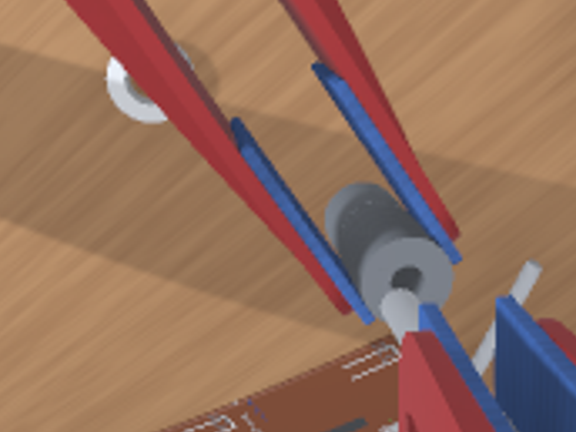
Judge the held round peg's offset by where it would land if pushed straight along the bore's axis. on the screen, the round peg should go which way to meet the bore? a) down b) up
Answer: a
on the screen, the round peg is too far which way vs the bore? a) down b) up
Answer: b
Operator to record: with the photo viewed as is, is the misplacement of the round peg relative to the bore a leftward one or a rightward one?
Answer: Leftward
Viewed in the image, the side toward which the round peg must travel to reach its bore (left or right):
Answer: Right
